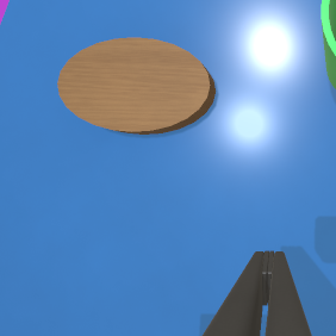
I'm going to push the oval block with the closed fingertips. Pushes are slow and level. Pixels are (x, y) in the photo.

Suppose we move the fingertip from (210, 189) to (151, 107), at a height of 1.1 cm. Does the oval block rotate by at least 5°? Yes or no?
No
